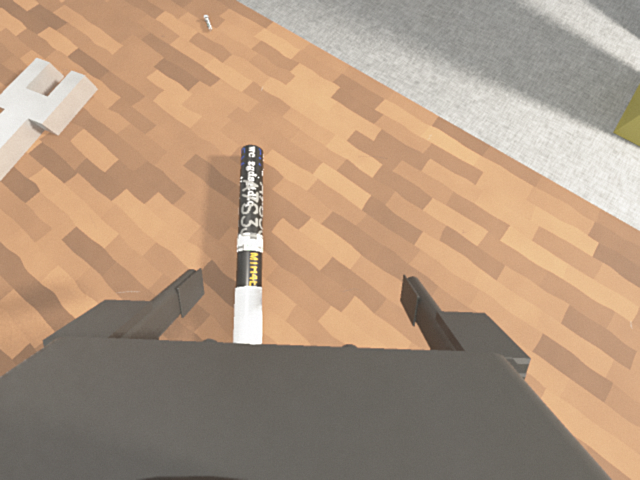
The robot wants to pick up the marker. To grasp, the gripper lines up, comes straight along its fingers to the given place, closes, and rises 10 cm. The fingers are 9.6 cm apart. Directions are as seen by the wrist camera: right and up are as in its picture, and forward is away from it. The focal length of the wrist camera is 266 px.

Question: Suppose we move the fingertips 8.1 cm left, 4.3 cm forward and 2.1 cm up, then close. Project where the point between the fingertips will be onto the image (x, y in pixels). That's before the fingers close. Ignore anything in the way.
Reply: [181, 241]

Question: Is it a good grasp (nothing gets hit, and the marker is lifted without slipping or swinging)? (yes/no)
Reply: no

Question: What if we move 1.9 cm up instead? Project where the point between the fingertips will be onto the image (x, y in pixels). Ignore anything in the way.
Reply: [302, 245]

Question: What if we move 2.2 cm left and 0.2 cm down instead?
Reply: [256, 287]
